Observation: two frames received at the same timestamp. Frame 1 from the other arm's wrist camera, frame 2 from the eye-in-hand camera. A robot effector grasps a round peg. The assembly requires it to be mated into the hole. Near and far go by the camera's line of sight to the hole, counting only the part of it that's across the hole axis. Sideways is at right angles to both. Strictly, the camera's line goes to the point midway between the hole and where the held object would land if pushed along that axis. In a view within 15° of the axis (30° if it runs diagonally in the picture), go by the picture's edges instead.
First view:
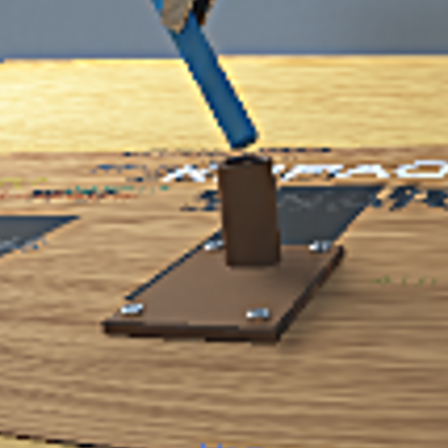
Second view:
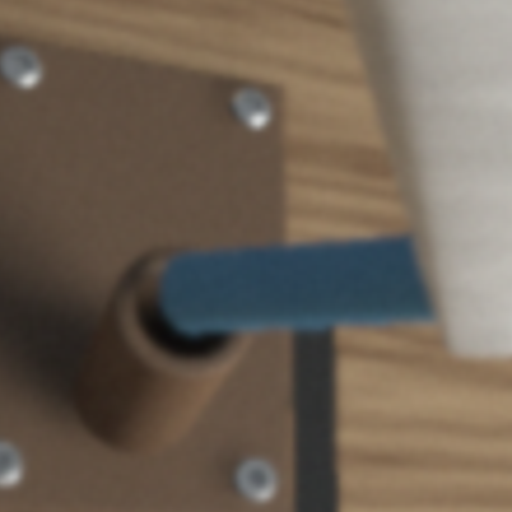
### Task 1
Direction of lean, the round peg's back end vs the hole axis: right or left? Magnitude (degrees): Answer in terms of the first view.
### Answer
24° left
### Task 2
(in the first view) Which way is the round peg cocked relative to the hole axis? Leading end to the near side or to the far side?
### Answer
Near side
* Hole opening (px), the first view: x=244, y=159
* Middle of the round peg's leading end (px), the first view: x=247, y=144
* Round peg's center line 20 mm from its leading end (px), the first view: x=211, y=79
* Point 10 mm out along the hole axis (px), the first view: x=241, y=120
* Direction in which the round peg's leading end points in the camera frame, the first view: [0.49, 0.83, -0.25]
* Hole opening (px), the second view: x=185, y=309
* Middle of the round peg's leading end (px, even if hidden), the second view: x=184, y=292
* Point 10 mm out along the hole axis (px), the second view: x=208, y=269
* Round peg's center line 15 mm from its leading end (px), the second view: x=292, y=286
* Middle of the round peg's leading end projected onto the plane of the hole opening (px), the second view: x=176, y=307
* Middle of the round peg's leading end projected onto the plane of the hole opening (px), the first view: x=248, y=159
